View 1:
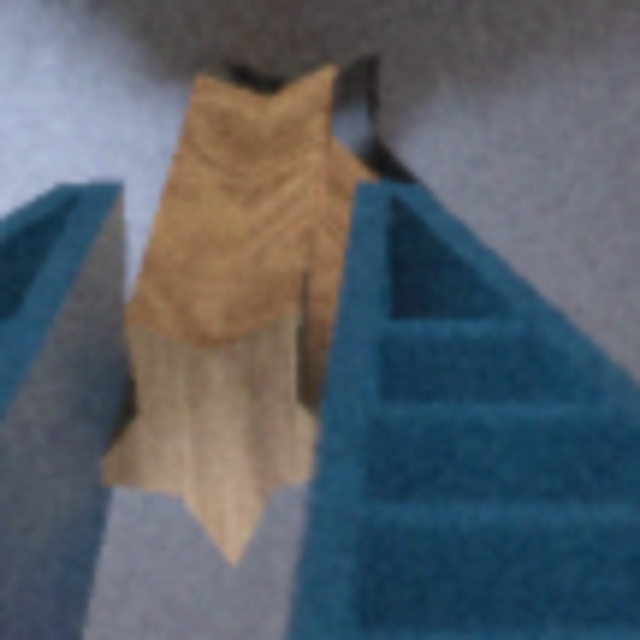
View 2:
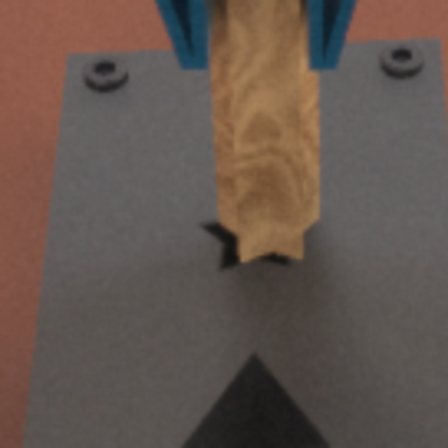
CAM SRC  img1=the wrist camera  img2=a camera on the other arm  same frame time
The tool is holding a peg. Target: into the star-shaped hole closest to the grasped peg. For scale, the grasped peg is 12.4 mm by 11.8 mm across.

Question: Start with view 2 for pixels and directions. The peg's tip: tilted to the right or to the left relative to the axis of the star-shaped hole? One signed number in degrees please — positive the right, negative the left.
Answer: -3
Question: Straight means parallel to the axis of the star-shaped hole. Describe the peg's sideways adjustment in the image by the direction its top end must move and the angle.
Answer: Left, 3°
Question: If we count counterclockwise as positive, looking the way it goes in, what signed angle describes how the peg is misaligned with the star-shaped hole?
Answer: 2°
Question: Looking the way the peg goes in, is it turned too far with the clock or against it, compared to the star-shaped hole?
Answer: Against it
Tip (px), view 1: (273,159)
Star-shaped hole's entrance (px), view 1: (305,158)
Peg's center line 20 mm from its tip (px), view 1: (253,264)
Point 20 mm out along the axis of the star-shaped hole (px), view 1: (307,261)
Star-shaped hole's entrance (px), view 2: (255,233)
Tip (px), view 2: (270,231)
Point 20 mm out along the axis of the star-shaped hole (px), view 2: (242,111)
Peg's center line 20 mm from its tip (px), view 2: (266,108)
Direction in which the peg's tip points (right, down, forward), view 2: [-0.09, 0.73, 0.68]
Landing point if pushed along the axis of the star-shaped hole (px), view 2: (270,233)
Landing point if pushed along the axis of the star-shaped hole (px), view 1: (273,157)
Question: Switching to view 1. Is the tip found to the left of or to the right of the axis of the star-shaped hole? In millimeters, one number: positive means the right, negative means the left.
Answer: -2
